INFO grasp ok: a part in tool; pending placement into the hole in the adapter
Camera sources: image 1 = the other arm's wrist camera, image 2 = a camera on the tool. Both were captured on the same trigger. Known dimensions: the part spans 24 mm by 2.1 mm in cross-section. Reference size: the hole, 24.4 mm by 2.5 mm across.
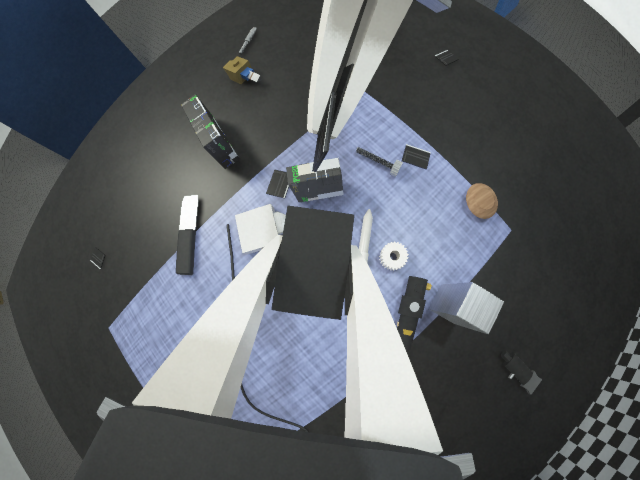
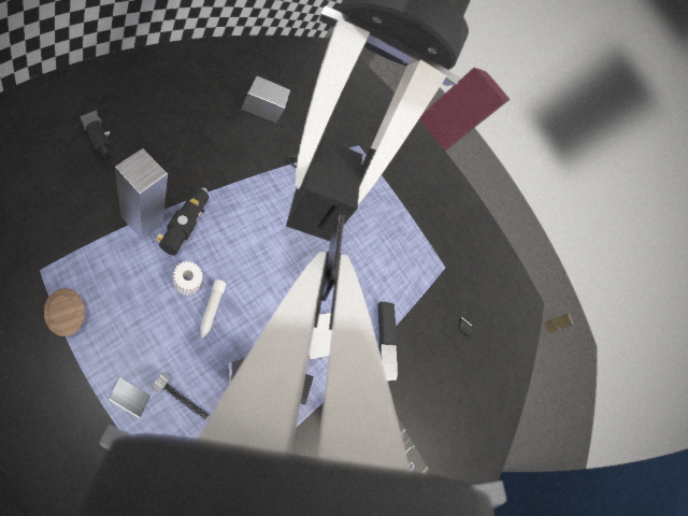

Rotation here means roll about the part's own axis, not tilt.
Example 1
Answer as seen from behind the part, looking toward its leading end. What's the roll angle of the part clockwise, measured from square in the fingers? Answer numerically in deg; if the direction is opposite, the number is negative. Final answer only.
8
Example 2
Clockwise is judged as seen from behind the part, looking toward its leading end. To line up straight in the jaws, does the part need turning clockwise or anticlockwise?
anticlockwise
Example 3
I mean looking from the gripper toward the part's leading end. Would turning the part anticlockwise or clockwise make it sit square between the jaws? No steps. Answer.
anticlockwise
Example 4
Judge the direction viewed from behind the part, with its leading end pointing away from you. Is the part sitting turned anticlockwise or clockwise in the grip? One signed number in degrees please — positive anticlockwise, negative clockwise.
-8
